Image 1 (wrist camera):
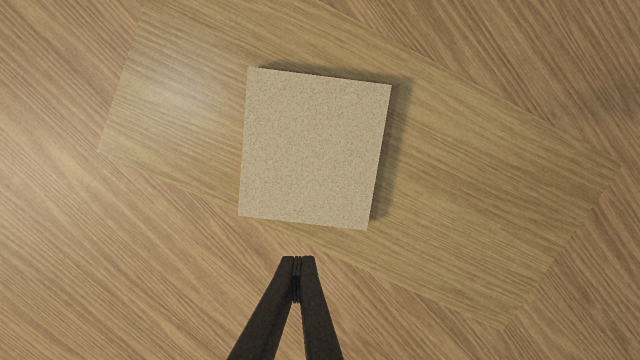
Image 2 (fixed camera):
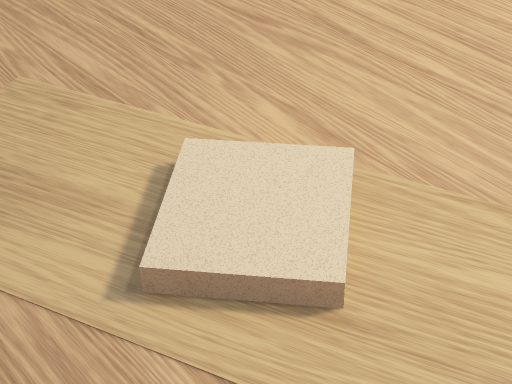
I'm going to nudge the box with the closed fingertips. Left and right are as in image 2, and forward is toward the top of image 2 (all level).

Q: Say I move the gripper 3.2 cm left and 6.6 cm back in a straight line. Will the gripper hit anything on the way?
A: No.
